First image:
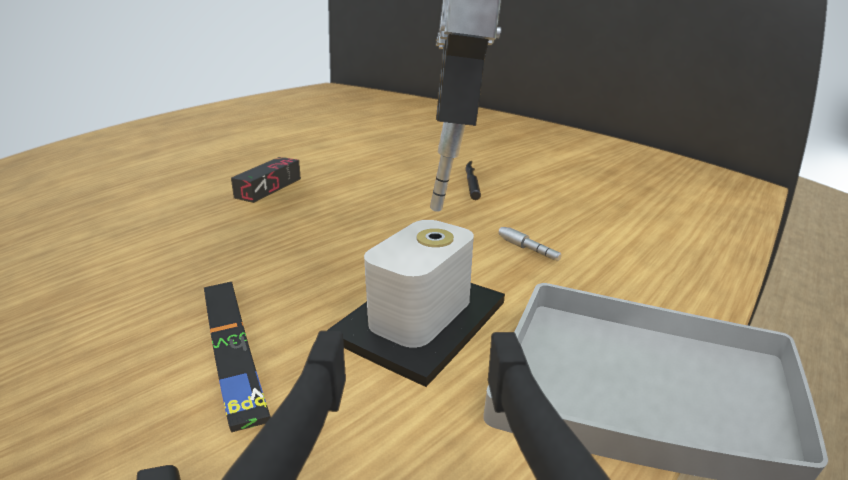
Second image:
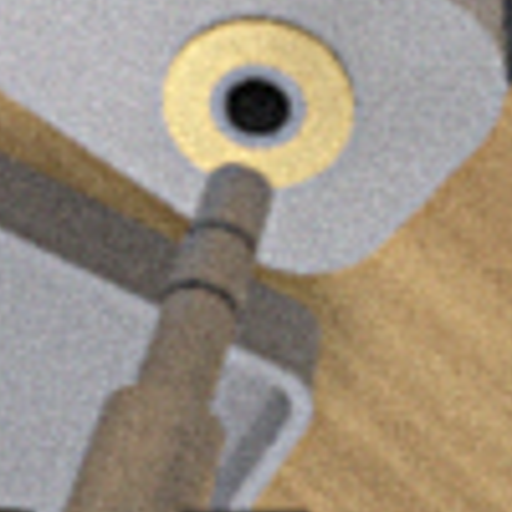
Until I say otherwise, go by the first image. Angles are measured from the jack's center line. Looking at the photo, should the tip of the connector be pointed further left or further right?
It should be pointed further right.
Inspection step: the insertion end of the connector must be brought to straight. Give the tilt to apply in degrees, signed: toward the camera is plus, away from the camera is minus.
4.9°
